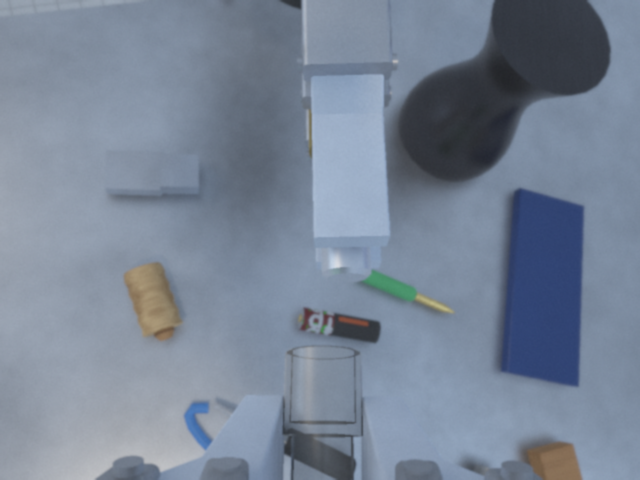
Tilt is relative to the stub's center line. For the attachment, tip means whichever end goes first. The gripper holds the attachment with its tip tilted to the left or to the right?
The tip is tilted to the right.

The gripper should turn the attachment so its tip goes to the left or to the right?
So the tip goes to the left.

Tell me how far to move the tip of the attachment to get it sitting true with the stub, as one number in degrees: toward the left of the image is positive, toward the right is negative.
2°

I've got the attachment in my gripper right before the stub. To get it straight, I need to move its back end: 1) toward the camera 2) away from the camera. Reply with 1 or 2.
2

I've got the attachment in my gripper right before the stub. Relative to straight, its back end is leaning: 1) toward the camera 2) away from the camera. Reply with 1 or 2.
1

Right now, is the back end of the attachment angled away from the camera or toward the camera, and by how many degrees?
Toward the camera, 5 degrees

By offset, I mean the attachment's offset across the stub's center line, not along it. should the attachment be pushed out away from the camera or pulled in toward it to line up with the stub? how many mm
pushed out away from the camera, 16 mm

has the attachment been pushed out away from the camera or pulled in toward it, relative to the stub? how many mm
pulled in toward the camera, 16 mm

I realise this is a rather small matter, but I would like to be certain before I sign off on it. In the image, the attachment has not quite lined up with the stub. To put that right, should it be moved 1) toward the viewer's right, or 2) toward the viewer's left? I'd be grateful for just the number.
1

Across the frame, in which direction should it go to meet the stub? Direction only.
right

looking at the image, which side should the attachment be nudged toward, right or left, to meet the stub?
right
